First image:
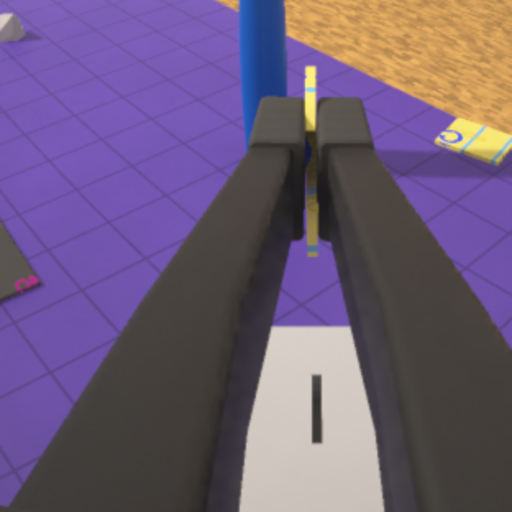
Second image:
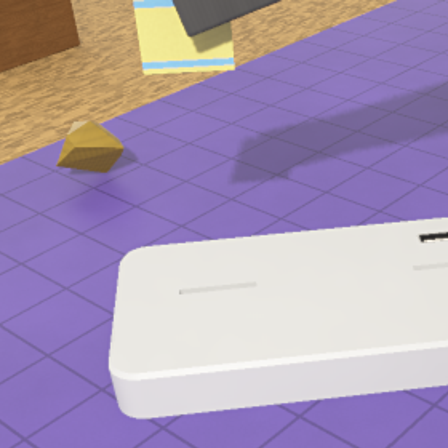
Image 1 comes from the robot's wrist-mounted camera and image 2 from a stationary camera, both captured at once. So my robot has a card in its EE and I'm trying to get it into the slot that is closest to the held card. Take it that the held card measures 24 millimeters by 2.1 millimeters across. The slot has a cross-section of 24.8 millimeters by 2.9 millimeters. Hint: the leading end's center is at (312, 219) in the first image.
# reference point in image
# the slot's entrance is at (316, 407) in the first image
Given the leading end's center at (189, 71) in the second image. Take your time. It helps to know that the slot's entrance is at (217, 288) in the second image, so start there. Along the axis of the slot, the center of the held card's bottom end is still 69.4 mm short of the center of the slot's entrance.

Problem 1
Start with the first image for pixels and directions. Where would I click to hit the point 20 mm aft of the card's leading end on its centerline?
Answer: (311, 145)

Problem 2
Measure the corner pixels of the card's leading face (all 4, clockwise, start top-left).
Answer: (307, 186), (317, 186), (317, 257), (307, 257)

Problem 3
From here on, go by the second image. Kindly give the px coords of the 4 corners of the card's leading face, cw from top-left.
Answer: (144, 72), (234, 67), (234, 70), (143, 75)

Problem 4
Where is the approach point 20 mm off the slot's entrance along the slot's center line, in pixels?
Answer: (210, 232)

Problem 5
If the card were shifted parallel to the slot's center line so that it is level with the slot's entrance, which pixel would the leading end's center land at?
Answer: (219, 289)

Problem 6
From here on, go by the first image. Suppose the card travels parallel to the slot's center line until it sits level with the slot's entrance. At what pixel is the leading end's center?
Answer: (313, 409)

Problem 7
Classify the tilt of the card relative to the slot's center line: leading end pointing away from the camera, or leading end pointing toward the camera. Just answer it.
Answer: away

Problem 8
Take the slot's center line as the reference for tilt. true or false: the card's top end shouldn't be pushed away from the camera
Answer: false

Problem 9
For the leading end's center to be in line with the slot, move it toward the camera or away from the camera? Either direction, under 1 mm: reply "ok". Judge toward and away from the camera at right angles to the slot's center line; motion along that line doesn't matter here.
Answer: ok

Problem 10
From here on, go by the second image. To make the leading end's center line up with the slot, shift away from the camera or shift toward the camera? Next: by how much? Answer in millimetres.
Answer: 0.9 mm away

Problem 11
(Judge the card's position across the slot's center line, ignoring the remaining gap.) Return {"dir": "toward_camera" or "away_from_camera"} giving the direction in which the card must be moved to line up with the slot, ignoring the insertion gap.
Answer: {"dir": "away_from_camera"}
